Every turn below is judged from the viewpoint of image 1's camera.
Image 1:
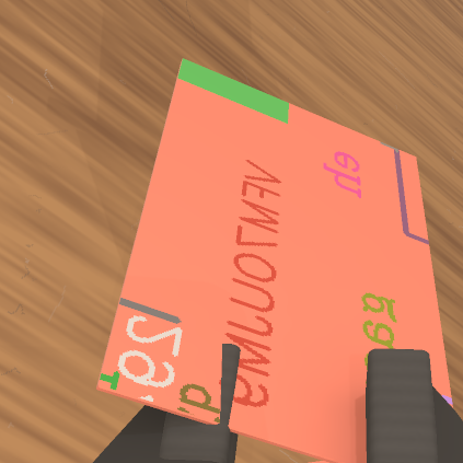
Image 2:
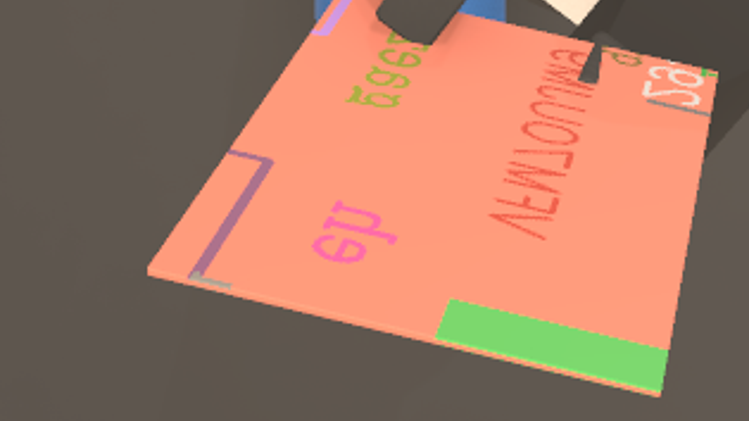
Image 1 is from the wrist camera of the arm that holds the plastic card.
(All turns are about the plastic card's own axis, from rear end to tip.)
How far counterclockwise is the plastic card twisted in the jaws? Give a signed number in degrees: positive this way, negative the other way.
-26
